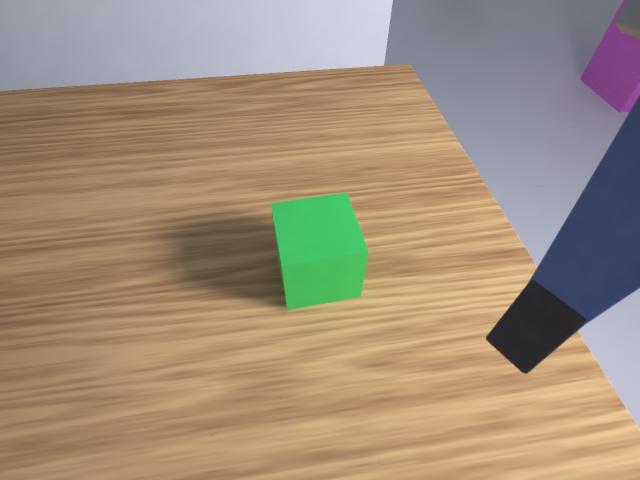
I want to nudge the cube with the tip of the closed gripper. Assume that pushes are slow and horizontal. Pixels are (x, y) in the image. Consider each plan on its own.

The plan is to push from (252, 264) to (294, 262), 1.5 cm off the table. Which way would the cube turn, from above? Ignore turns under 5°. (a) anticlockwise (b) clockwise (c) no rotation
c

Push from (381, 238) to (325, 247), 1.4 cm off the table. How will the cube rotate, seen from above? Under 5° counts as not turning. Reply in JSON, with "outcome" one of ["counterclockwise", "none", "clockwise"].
{"outcome": "counterclockwise"}

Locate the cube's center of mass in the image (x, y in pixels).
(317, 251)

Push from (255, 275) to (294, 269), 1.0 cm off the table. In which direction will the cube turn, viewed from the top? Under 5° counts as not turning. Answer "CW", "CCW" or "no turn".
no turn
